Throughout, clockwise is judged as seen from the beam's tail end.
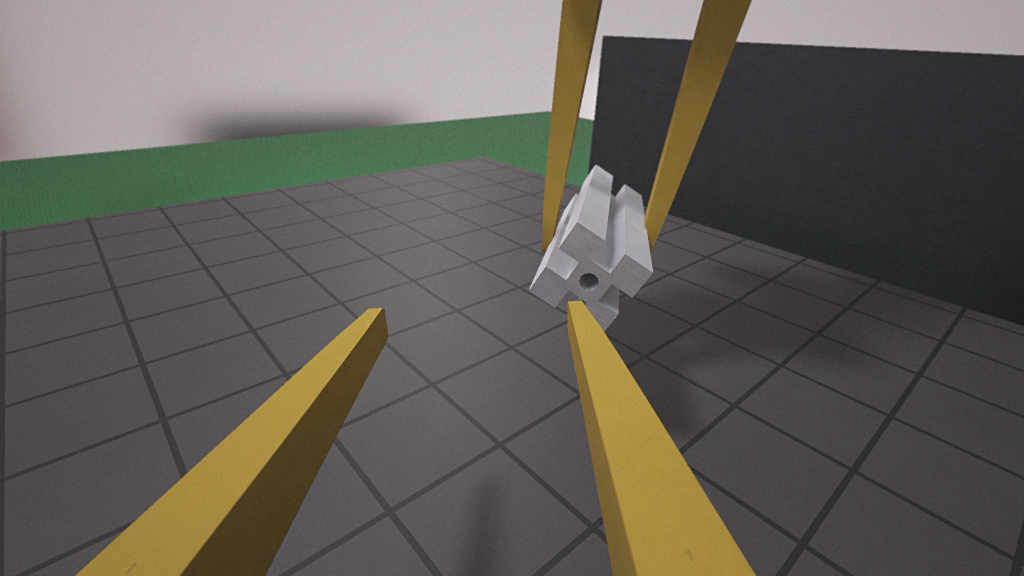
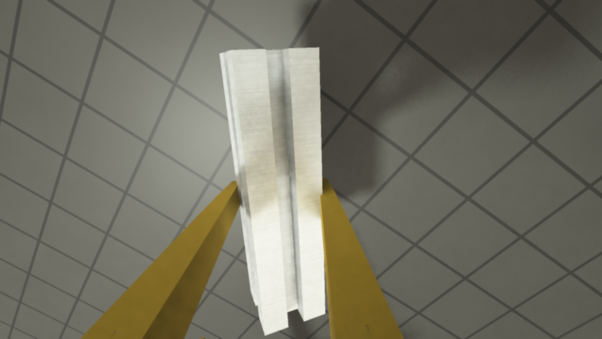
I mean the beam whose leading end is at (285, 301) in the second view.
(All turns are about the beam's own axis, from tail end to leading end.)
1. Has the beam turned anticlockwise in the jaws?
yes
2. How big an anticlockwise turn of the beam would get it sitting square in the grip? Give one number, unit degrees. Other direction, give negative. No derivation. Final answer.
-22
